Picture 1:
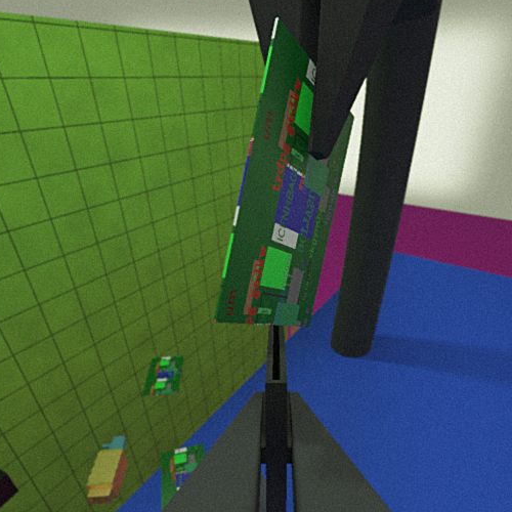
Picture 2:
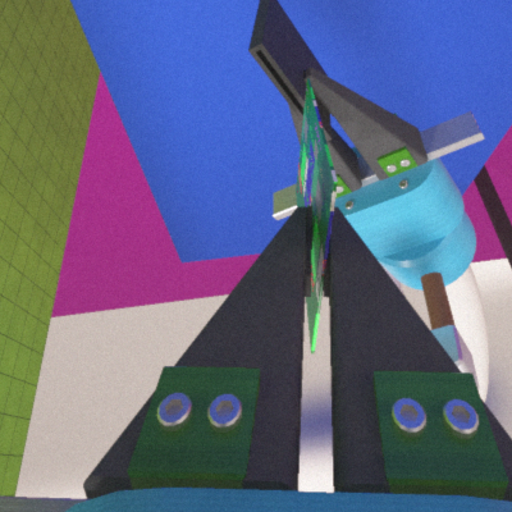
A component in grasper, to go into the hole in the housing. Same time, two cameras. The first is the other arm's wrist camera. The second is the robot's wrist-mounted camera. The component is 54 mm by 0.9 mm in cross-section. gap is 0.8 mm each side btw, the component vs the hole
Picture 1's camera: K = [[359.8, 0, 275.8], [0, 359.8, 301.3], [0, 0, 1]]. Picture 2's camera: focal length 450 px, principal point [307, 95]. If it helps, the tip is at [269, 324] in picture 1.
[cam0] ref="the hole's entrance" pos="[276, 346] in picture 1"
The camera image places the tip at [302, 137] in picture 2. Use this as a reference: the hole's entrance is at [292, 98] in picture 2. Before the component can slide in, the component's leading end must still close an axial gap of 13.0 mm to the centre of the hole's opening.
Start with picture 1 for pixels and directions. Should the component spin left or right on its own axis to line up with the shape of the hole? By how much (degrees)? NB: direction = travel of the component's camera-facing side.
right, 37°
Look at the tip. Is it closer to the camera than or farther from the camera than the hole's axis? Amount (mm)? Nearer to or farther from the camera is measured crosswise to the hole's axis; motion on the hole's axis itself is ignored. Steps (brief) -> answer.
Picture 1: tip at [269, 324], hole at [276, 346]
Picture 2: tip at [302, 137], hole at [292, 98]
Let g be the gap along the axis, d the offset away from picture 1's camera, and s the offset to the right in picture 1
s ≈ -2.4 mm
In picture 1 it looks 7.6 mm out along the axis: 0.93 g + 0.37 d = 7.6
In picture 2 it looks 17.0 mm out along the axis: 0.58 g - 0.67 d - 0.46 s = 17.0
Solving: g = 13.1 mm, d = -12.4 mm
Answer: closer, 12.4 mm
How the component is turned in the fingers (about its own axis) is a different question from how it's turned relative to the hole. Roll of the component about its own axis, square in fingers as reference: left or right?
left
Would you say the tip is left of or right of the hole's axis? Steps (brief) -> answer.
Tip at [269, 324], hole at [276, 346]
Gap along the axis ≈ 13.0 mm
Pushed straight in, it lands at [269, 359]
Its miss has a component of 6.6 px left
Scale that way ≈ 2.69 px/mm
Offset = 6.6 / 2.69 = 2.5 mm
Answer: left
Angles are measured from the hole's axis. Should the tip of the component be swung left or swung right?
It should be swung right.
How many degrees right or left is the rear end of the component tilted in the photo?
12° right.
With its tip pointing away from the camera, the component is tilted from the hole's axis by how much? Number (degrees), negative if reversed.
-12
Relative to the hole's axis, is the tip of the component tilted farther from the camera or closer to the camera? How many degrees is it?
closer, 12°
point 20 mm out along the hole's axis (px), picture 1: [276, 296]
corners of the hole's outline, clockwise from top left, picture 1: [273, 324], [279, 324], [280, 379], [272, 379]
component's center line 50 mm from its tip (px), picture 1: [300, 181]
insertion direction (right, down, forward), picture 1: [0.00, 0.97, 0.25]
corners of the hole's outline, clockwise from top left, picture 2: [255, 52], [260, 49], [325, 138], [321, 140]
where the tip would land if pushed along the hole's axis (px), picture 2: [302, 118]
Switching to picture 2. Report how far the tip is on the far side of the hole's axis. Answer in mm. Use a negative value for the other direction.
+11.7
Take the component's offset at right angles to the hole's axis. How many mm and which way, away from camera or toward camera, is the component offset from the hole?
11.7 mm away from the camera.
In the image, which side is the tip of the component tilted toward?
Left
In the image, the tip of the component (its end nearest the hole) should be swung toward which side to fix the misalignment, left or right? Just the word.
right
